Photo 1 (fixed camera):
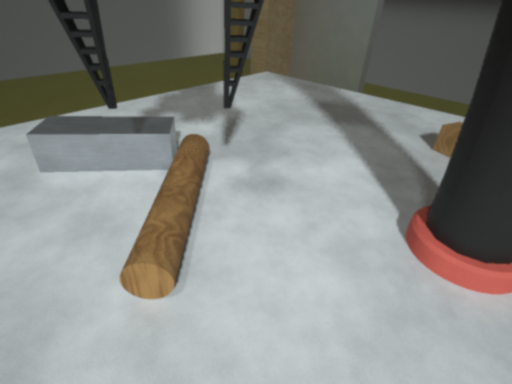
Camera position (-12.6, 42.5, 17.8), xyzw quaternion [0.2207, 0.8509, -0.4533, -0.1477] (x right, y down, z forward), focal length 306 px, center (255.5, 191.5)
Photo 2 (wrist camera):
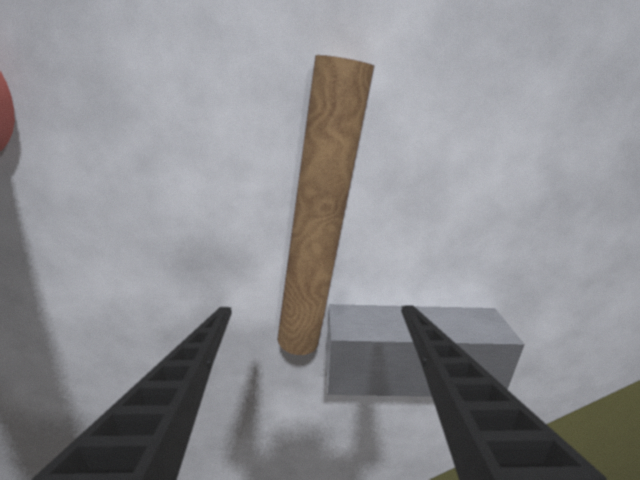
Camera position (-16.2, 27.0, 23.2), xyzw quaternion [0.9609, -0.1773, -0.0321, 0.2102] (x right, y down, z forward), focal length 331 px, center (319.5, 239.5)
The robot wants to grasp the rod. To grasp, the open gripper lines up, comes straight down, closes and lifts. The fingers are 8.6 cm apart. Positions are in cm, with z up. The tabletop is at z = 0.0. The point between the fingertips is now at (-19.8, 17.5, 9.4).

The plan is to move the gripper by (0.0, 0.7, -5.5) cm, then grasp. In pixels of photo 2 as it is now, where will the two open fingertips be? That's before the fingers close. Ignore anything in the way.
(245, 249) and (378, 248)

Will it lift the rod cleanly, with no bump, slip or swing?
No
